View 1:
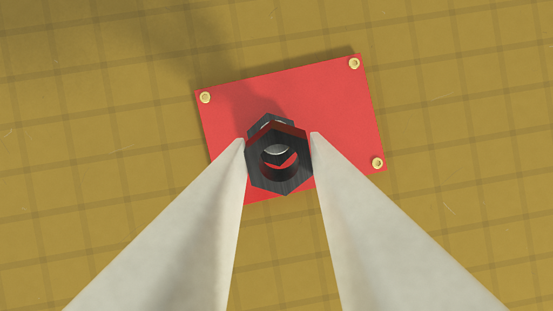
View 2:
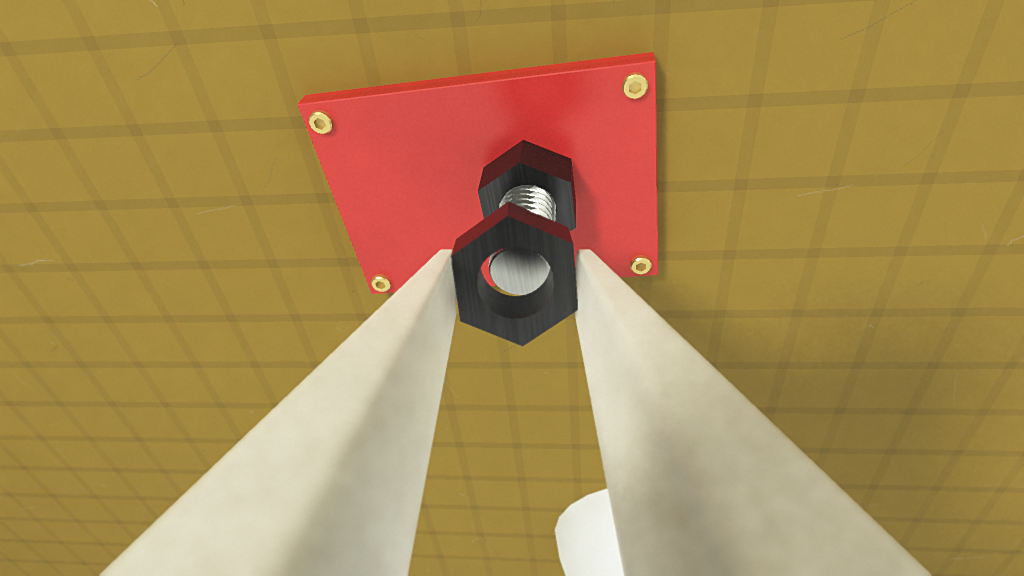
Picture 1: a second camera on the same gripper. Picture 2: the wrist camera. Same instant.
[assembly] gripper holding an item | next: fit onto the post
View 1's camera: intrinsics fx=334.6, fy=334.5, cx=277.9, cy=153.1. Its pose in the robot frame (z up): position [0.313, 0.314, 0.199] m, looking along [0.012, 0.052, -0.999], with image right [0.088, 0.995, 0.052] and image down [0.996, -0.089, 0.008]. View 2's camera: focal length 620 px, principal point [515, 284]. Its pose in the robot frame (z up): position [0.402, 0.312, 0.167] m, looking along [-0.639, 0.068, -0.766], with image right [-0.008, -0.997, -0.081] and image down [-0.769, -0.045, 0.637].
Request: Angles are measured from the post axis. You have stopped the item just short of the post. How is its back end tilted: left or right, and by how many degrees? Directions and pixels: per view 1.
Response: Left, 3°
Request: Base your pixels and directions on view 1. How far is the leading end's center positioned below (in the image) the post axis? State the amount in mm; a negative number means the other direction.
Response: 6
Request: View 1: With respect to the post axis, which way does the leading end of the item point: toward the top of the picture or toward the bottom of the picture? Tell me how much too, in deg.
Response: 20° up
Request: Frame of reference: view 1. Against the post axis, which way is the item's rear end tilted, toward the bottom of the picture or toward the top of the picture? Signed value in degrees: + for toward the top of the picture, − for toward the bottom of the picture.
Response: -20
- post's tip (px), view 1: [275, 137]
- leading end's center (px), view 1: [278, 151]
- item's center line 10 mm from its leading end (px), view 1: [278, 160]
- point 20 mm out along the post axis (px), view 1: [277, 135]
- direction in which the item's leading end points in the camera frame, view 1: [0.00, -0.35, 0.94]
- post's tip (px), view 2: [519, 272]
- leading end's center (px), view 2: [515, 263]
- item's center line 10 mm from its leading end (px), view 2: [515, 277]
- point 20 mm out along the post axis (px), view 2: [512, 329]
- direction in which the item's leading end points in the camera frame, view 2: [0.00, -0.35, 0.94]
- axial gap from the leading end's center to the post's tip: 5 mm
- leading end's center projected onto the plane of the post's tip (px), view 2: [517, 251]
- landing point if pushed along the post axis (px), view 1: [278, 151]
